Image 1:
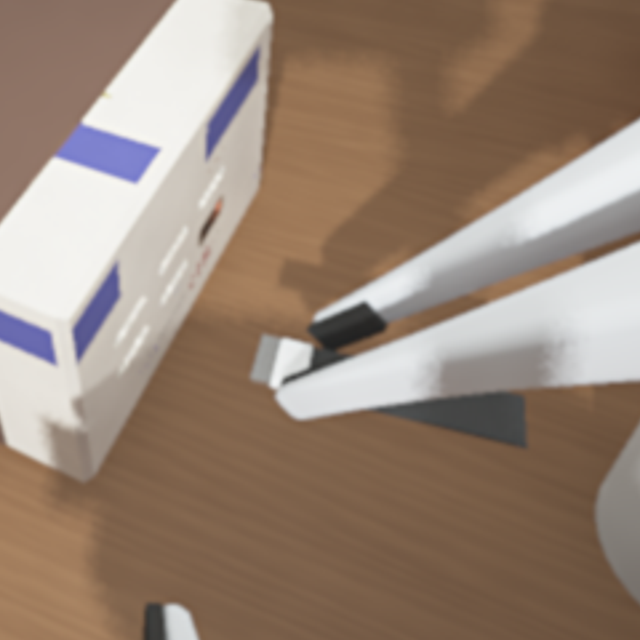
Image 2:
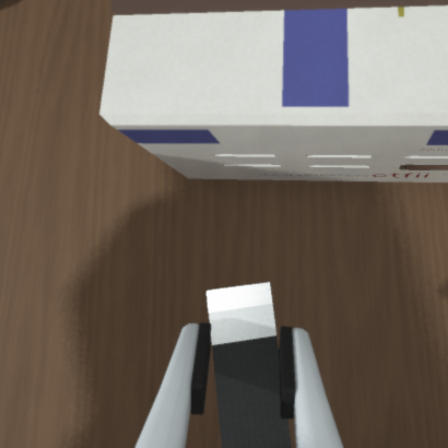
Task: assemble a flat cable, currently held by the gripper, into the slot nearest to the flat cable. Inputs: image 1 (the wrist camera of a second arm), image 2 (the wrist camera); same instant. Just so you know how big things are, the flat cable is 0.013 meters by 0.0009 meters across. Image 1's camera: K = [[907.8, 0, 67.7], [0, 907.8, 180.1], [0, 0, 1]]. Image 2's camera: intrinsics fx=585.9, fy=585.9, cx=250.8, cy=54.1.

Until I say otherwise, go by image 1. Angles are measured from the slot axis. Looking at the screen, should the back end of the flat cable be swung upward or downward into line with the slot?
downward
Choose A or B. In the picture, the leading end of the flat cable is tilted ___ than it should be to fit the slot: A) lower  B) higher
A
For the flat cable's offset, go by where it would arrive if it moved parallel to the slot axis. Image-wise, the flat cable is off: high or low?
High
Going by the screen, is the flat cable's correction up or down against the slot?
The correction is down on the screen.
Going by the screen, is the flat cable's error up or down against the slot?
The error is up on the screen.
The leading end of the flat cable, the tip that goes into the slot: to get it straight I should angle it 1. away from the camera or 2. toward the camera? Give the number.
1
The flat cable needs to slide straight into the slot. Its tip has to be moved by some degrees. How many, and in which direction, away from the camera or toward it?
5 degrees, away from the camera.
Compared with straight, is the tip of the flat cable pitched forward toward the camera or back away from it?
The tip is pitched forward toward the camera.
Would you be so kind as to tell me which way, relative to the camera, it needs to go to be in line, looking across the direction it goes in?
Away from the camera
